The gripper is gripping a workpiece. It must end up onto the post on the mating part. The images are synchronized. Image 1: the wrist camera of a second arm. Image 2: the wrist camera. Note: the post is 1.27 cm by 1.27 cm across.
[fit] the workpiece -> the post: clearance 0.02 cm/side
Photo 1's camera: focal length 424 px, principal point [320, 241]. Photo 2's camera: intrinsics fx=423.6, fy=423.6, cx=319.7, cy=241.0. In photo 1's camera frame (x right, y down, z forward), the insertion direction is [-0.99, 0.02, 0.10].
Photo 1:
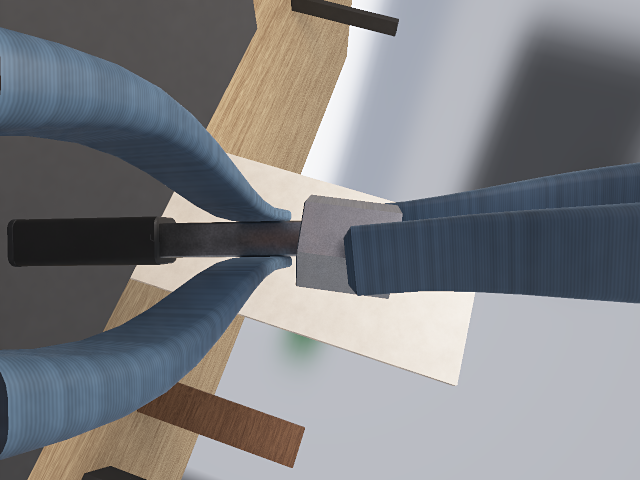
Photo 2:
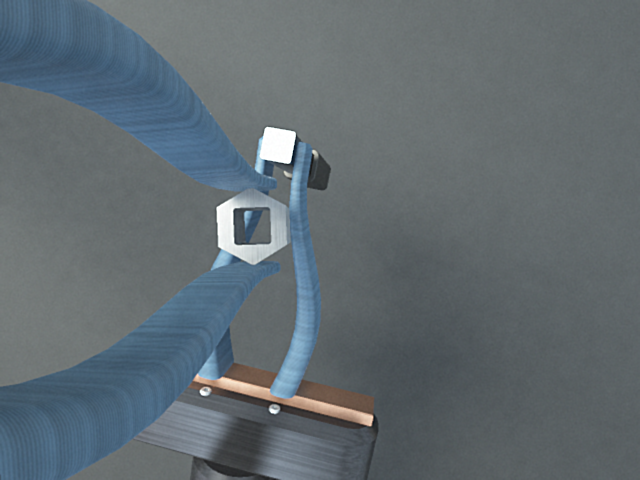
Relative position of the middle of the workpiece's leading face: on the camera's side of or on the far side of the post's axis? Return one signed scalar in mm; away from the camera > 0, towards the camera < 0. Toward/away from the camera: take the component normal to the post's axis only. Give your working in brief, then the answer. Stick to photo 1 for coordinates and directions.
Photo 1: leading end at [303, 238], post at [307, 238]
Photo 2: leading end at [260, 226], post at [277, 145]
Let g be the gap along the axis, d the offset away from photo 1's camera, and s the offset downward in photo 1
s ≈ 0.2 mm
In photo 1 it looks -1.4 mm out along the axis: 0.99 g + 0.13 d = -1.4
In photo 2 it looks 30.2 mm across the axis (down is positive): -0.89 d - 0.46 s = 30.2
Solving: g = 3.1 mm, d = -34.0 mm
=> -34.0
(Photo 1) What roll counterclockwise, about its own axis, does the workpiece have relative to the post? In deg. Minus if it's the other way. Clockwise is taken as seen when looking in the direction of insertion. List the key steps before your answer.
Across its leading end, its midline runs from [298, 278] to [307, 197]
Matched to the post, that would run from [297, 280] to [308, 197]
So it's rolled about 13° counterclockwise
=> 13
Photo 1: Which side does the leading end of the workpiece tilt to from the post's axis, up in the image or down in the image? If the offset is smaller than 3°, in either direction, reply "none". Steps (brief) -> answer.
Leading end at [303, 238]
10 mm back along its center line: [337, 243]
If it were straight, that would be at [338, 238]
The difference has a component of 5.1 px down in the image
At about 3.54 px/mm, that's 5.1 / 3.54 = 1.4 mm
Its tail end leans asin(1.4 / 10) = 8° that way, so its leading end points up in the image
=> Up
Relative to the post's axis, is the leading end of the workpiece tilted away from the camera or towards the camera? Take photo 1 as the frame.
Towards
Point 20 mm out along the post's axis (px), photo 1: [362, 237]
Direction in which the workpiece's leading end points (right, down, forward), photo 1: [-0.99, -0.13, 0.06]
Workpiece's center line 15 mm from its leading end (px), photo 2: [256, 226]
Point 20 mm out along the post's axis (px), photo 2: [265, 135]
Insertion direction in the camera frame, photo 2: [0.13, -0.04, 0.99]
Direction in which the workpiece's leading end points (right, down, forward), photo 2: [-0.02, -0.03, 1.00]
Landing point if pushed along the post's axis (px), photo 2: [263, 226]
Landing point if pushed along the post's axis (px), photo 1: [292, 239]
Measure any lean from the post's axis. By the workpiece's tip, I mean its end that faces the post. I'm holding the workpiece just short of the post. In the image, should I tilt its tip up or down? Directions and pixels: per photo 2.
Up
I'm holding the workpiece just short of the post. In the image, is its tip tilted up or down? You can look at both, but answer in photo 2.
Down
